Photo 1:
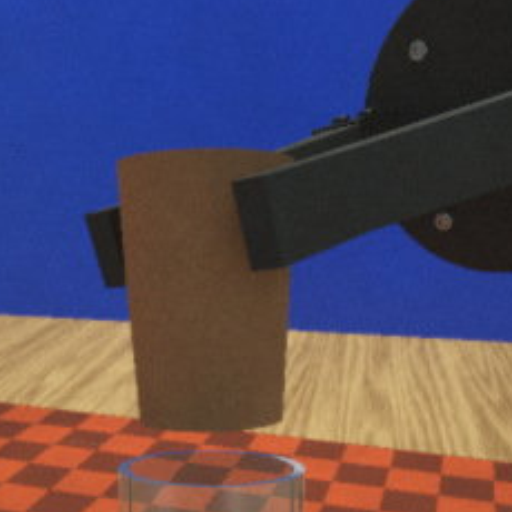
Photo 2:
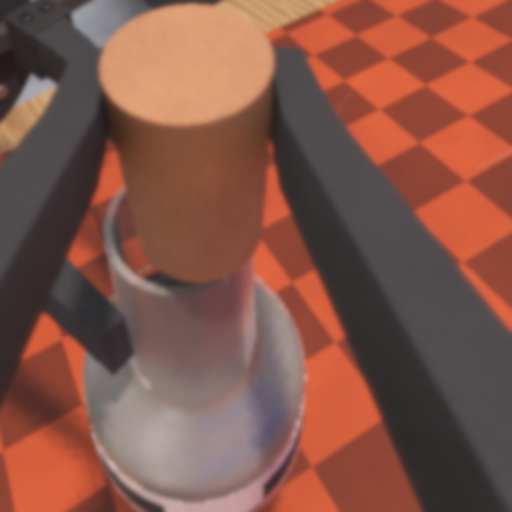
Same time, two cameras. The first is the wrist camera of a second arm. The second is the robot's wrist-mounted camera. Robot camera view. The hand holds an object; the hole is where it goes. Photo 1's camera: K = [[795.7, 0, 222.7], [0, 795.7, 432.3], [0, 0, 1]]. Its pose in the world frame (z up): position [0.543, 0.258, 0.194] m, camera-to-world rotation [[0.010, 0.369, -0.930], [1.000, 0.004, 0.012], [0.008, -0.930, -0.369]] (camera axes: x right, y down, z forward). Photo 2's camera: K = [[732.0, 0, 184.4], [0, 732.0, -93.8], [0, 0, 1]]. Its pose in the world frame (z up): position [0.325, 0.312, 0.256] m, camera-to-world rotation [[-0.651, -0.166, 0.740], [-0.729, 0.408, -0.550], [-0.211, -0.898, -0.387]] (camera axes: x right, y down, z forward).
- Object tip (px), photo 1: (211, 419)
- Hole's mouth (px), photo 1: (211, 466)
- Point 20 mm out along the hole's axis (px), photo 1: (212, 342)
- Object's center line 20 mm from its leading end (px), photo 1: (208, 299)
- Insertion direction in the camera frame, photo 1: [-0.01, 0.99, 0.15]
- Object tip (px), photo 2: (199, 222)
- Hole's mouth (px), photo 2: (177, 222)
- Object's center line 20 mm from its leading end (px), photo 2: (193, 150)
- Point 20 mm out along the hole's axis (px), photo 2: (170, 157)
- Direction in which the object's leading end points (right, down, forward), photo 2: [0.06, 0.86, 0.51]
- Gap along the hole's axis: 6.8 mm
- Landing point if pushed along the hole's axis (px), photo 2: (201, 243)
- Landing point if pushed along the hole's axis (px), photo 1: (211, 459)
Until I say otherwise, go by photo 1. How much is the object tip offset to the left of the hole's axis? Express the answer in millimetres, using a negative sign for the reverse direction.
0.1
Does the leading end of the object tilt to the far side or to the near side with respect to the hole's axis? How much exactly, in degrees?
Far side, 2°
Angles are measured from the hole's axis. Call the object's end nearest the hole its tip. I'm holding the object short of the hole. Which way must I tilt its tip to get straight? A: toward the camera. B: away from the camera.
A
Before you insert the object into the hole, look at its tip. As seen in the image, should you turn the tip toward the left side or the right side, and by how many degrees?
The left side, 2 degrees
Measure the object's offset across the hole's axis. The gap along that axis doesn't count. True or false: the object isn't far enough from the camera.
False
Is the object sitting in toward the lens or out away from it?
out
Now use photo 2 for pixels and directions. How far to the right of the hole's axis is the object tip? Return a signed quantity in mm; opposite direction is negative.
4.2
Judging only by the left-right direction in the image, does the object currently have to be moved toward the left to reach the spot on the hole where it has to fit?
Yes
